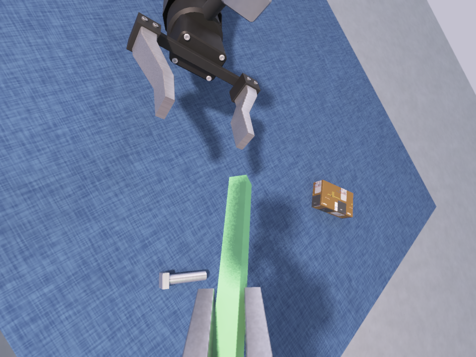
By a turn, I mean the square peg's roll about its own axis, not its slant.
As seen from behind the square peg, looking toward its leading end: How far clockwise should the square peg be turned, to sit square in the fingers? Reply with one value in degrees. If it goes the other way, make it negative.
+17
